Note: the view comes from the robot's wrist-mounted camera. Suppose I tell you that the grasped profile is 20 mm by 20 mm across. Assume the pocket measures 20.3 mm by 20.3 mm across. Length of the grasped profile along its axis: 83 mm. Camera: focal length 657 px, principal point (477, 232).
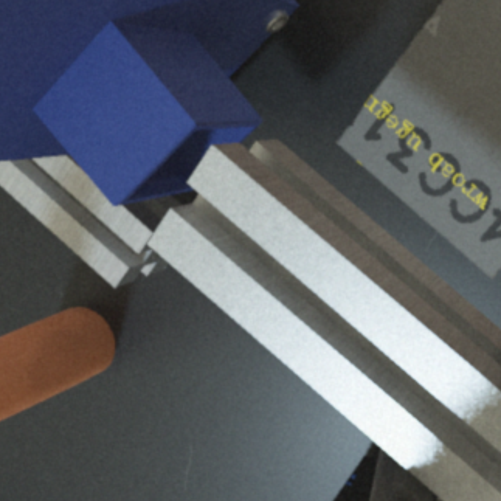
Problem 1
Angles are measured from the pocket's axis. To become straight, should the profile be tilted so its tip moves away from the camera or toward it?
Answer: It should be tilted so its tip moves toward the camera.

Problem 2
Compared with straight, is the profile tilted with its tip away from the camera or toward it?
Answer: It's tilted with its tip away from the camera.

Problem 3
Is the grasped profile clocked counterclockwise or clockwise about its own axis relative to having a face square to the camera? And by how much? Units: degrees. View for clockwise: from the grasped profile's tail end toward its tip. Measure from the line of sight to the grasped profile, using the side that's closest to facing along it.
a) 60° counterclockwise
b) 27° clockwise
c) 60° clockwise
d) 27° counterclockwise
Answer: d

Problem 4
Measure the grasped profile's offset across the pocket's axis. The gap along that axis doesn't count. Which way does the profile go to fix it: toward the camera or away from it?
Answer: Away from the camera, 19.6 mm.

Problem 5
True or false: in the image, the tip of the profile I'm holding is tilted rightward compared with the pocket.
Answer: False

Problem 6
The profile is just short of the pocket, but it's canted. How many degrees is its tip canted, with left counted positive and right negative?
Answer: +9°

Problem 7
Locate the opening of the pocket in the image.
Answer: (194, 161)

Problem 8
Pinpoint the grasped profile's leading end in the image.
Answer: (216, 188)

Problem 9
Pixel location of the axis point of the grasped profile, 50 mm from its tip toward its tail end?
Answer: (443, 382)

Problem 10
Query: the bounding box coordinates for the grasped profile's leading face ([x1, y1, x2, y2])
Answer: [147, 139, 277, 243]

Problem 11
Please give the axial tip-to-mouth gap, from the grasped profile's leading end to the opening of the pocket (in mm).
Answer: 12.0 mm

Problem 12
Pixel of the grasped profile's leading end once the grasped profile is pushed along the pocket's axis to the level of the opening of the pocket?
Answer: (170, 132)
